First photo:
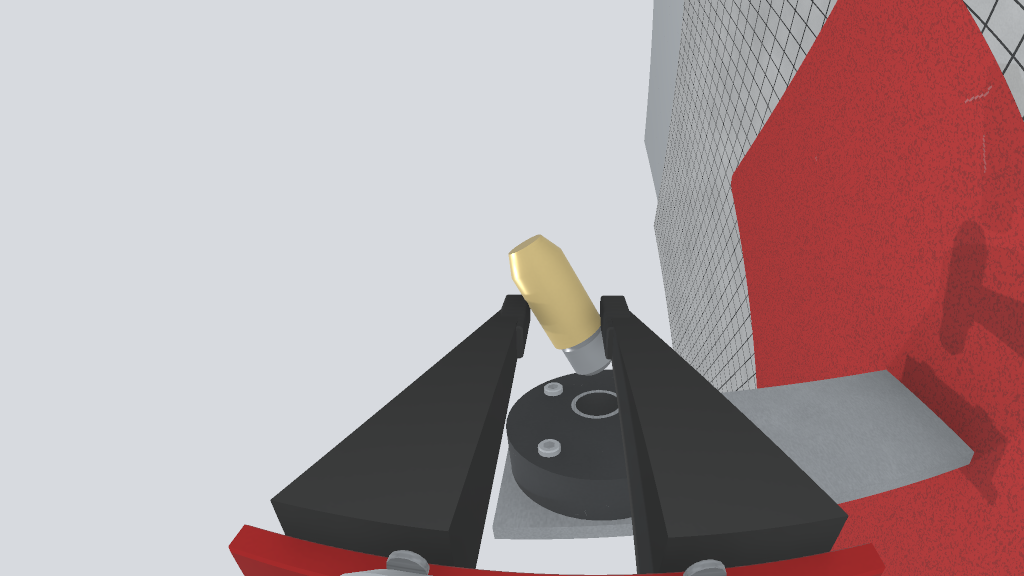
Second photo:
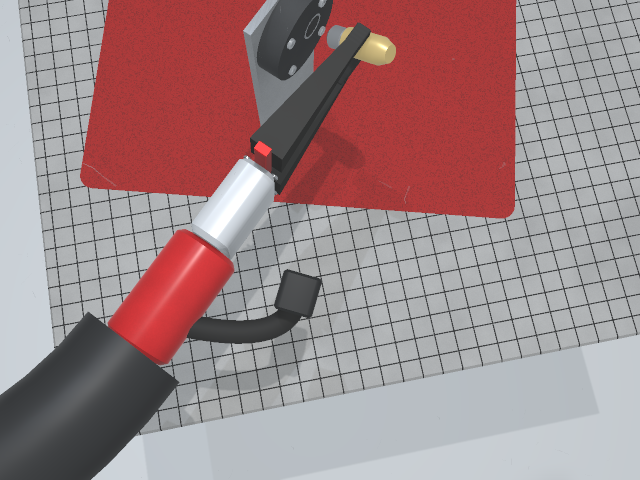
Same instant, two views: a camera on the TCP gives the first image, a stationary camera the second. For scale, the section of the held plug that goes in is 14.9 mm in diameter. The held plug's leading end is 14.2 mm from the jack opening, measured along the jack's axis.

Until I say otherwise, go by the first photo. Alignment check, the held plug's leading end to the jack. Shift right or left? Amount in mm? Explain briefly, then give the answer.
Leading end at [597, 365], jack at [597, 403]
Gap along the axis ≈ 14.2 mm
Pushed straight in, it lands at [598, 401]
Its miss has a component of 0.8 px right
Scale that way ≈ 2.87 px/mm
Offset = 0.8 / 2.87 = 0.3 mm
So: Left, 0.3 mm
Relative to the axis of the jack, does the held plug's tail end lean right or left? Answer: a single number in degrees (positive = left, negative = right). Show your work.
Leading end at [597, 365]
30 mm back along its center line: [553, 291]
If it were straight, that would be at [593, 280]
The difference has a component of 41.0 px left
At about 3.17 px/mm, that's 41.0 / 3.17 = 12.9 mm
Its tail end leans asin(12.9 / 30) = 25° that way, so its leading end points right
So: 25
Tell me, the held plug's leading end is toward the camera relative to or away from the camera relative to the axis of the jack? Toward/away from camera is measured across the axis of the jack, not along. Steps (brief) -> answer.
The first photo: leading end at [597, 365], jack at [597, 403]
The second photo: leading end at [331, 35], jack at [312, 26]
Let g be the gap along the axis, d the offset away from the first photo's camera, and s the offset to the right in the first photo
s ≈ 0.3 mm
In the first photo it looks 12.8 mm out along the axis: 0.85 g + 0.53 d = 12.8
In the second photo it looks -1.2 mm across the axis (down is positive): -0.88 d + 0.48 s = -1.2
Solving: g = 14.1 mm, d = 1.5 mm
So: Away
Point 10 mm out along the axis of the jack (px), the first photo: [597, 378]
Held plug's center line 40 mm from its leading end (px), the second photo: [380, 50]
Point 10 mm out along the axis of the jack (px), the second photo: [325, 34]
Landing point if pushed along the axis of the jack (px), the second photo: [313, 24]
